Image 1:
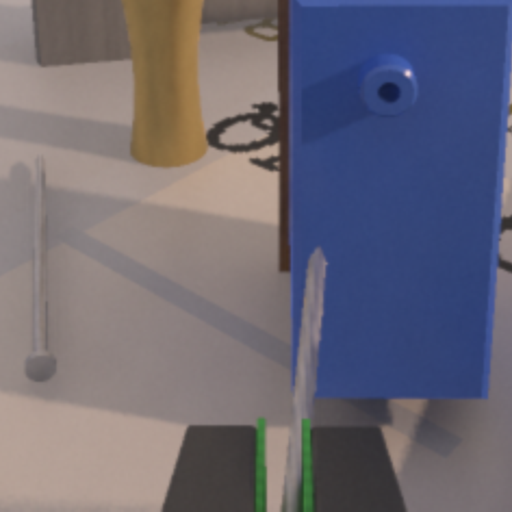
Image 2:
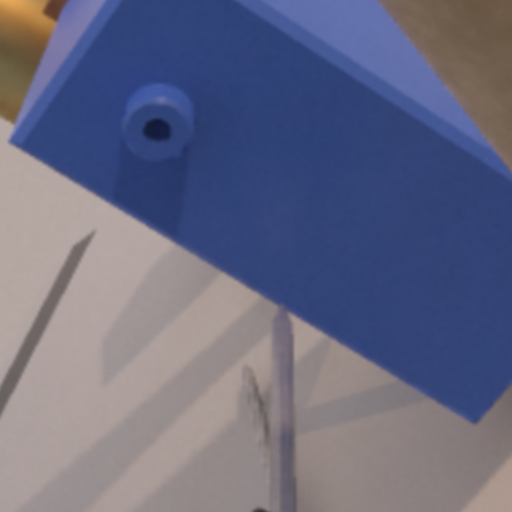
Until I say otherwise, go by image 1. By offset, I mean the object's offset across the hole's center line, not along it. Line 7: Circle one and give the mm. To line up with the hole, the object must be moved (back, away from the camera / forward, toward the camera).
Forward, toward the camera, 16.0 mm

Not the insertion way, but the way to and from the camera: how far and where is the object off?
16.0 mm too far from the camera

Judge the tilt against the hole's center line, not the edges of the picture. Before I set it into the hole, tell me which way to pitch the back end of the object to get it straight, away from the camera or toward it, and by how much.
Toward the camera by 2.0°

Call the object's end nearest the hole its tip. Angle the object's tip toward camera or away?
away

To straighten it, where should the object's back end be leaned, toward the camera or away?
It should be leaned toward the camera.

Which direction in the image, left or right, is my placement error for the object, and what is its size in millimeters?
Left, 9.1 mm

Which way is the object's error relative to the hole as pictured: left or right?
Left

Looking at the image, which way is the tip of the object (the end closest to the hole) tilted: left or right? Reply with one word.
right
